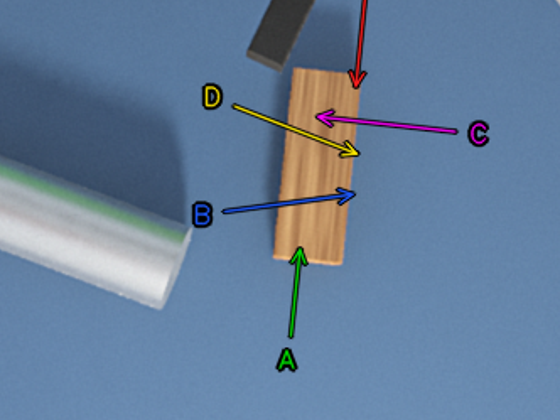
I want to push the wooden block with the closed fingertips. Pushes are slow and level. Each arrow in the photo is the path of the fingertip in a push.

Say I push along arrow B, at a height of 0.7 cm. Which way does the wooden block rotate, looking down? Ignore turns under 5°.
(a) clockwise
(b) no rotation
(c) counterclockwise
c
